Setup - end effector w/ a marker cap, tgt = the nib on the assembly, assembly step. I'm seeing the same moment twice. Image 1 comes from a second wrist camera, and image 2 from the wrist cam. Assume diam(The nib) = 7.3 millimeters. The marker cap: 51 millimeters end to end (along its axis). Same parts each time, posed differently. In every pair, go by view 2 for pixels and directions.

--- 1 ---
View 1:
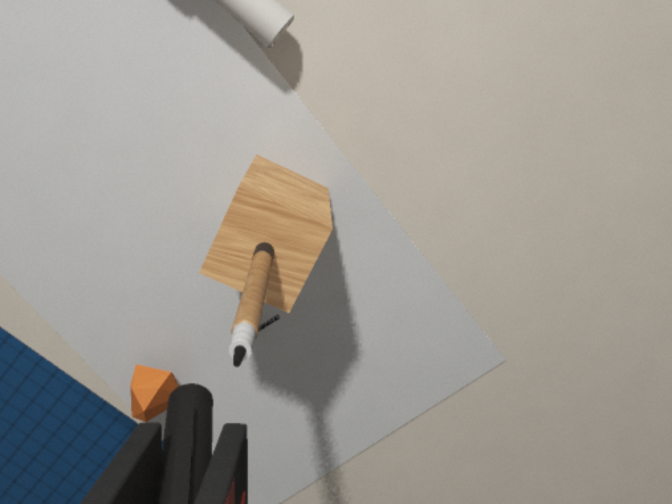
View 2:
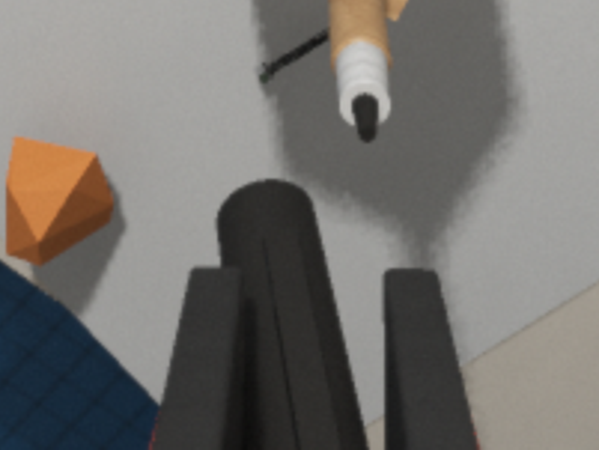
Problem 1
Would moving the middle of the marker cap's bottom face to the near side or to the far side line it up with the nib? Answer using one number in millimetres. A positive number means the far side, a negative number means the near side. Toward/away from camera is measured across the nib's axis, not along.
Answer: -9

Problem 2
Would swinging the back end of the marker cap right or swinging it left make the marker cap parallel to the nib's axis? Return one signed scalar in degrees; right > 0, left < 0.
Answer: -9

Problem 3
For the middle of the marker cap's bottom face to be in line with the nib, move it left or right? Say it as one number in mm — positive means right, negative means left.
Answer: 13

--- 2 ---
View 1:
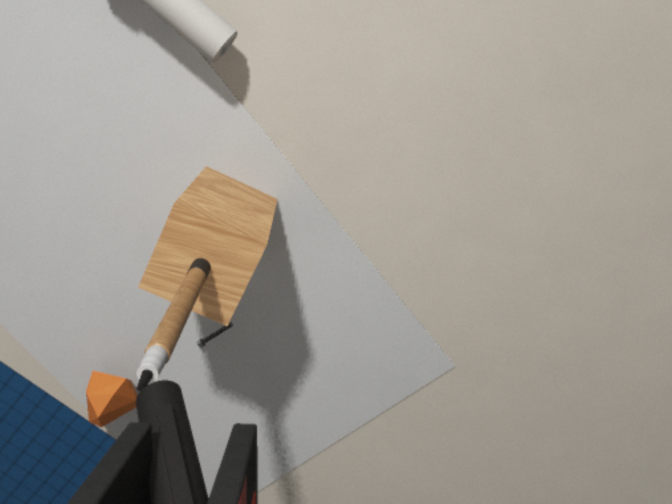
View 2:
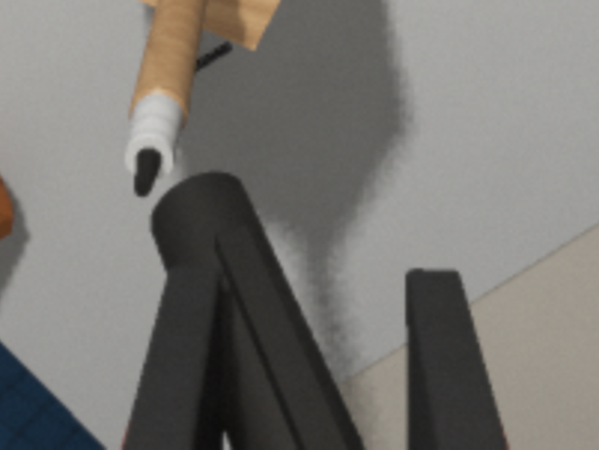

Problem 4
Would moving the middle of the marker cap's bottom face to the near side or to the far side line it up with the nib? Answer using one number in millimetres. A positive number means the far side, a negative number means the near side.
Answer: 5

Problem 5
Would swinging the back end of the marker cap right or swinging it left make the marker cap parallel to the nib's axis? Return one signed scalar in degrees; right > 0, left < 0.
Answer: -25

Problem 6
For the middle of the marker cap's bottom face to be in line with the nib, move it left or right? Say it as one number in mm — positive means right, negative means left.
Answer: -7

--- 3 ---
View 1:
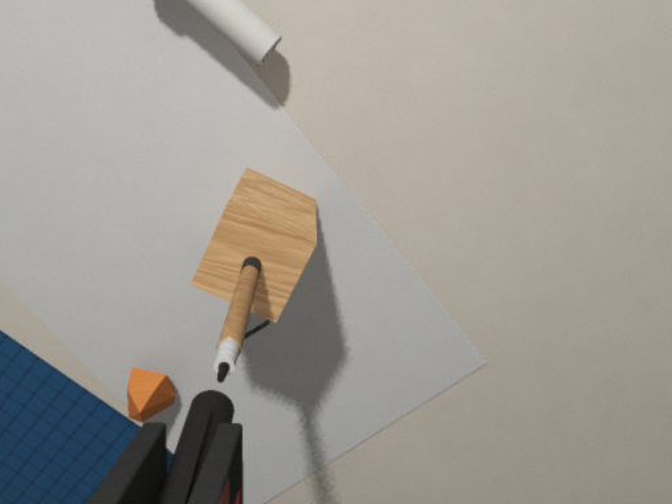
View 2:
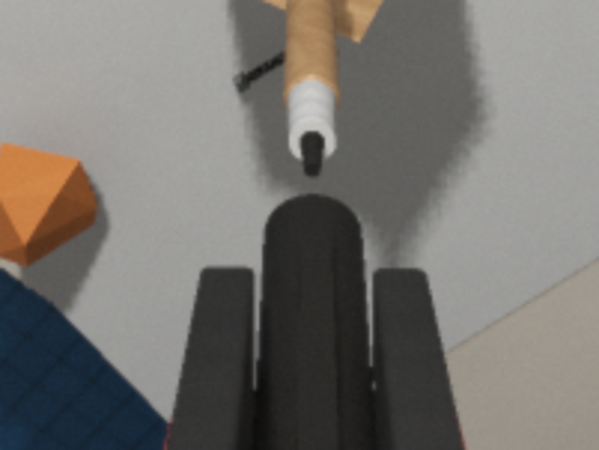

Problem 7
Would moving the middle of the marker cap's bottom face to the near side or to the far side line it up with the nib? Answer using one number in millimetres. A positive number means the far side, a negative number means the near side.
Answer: 0

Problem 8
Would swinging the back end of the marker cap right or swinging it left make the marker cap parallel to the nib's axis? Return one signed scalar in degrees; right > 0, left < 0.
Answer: 0

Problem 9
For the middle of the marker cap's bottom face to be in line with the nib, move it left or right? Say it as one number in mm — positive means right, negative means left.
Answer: 0

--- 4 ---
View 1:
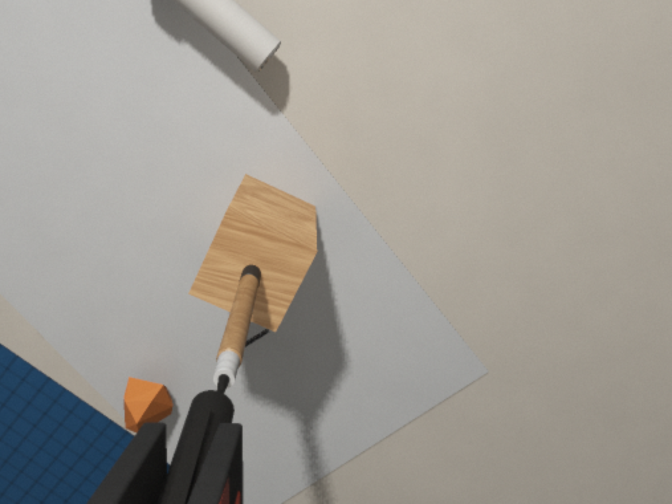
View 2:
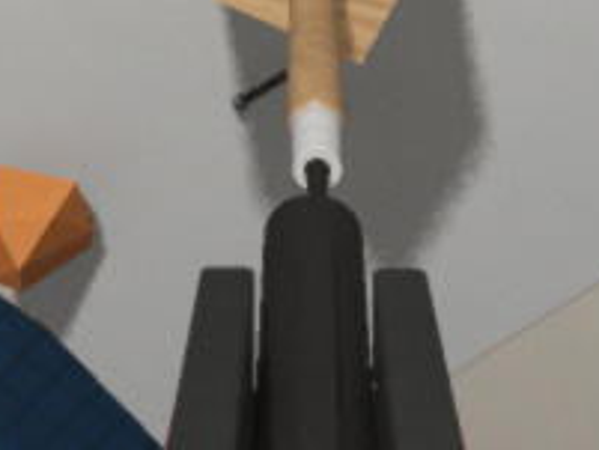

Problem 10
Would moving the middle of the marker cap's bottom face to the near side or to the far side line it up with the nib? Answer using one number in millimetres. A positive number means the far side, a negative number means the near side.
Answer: 1

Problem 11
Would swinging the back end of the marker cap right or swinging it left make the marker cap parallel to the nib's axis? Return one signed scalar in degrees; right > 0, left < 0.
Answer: 0

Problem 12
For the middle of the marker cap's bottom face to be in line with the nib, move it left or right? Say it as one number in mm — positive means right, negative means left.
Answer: 1

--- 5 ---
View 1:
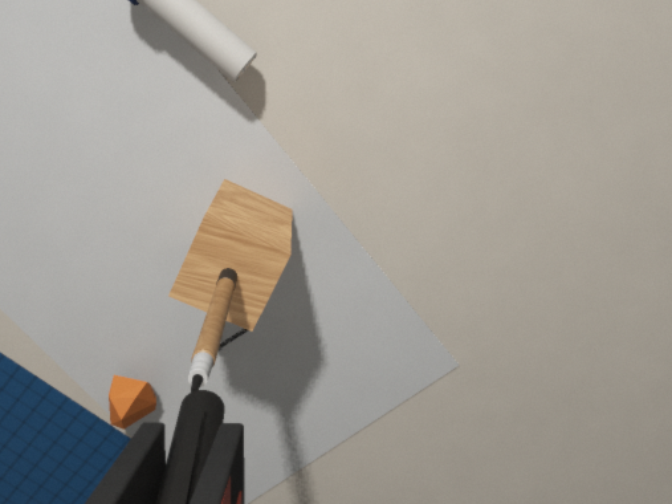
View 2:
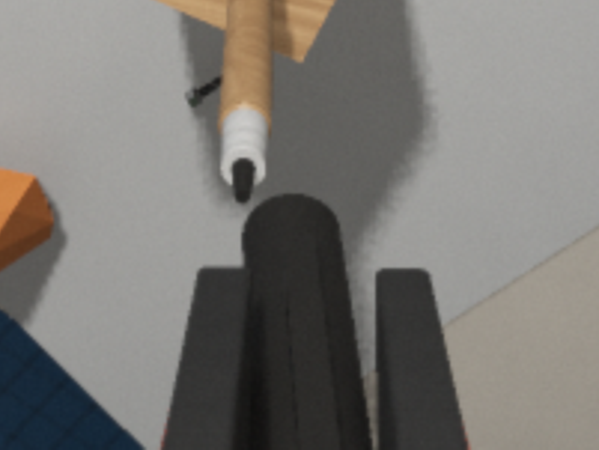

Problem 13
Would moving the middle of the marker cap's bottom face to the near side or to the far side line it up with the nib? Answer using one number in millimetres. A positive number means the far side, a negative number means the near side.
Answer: 9

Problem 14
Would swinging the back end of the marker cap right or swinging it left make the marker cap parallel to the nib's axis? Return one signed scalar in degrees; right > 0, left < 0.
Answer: -3

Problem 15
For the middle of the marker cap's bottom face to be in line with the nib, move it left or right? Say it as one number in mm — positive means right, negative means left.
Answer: -6

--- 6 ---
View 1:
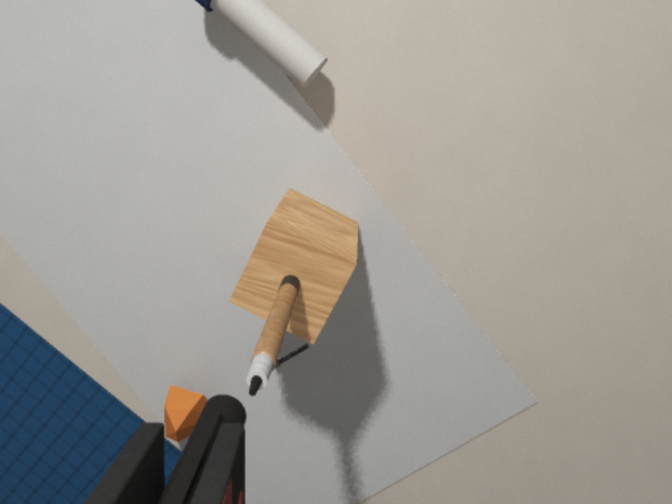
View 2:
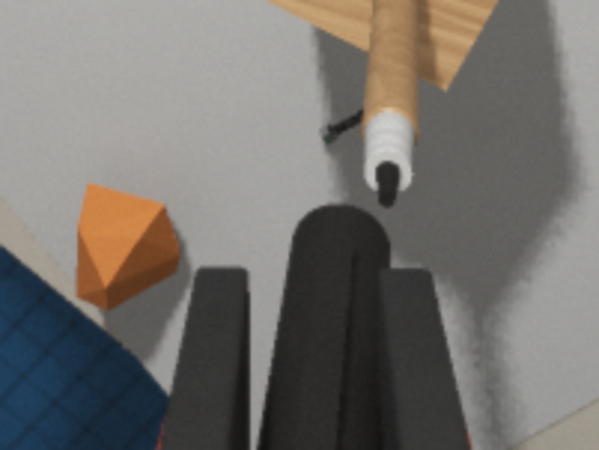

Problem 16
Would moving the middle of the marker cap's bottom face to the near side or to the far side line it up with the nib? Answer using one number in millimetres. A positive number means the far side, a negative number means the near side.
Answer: 0

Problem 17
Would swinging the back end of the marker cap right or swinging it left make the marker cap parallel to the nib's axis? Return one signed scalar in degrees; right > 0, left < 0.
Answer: 0

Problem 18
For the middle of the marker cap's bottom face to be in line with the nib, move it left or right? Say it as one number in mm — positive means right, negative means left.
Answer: 5
